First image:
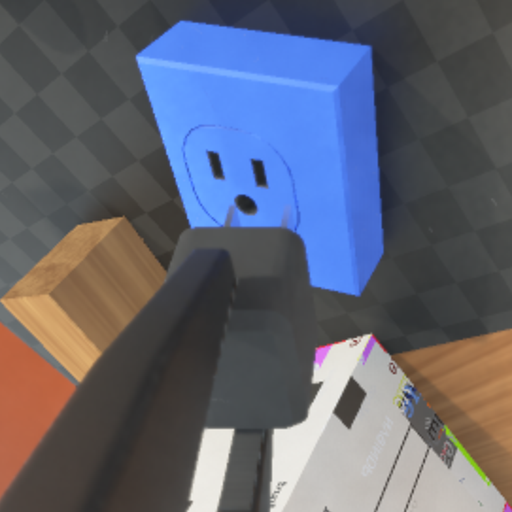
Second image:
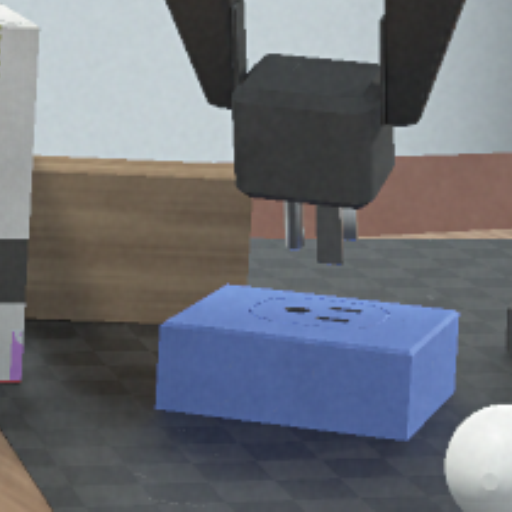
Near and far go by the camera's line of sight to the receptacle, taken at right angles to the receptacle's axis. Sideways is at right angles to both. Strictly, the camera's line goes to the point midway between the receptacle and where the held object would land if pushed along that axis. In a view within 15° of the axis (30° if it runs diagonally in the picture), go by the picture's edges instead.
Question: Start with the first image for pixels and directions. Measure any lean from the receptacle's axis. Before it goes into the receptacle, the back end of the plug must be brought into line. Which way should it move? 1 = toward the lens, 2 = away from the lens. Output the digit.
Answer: 2
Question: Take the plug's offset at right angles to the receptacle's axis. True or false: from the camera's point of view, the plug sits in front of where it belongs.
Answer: True
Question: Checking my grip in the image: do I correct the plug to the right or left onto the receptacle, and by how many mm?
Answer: Left, 11.5 mm
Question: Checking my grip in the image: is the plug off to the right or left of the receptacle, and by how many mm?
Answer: Right, 11.5 mm
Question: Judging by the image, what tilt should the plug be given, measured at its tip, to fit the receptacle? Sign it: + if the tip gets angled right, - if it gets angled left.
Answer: 14°
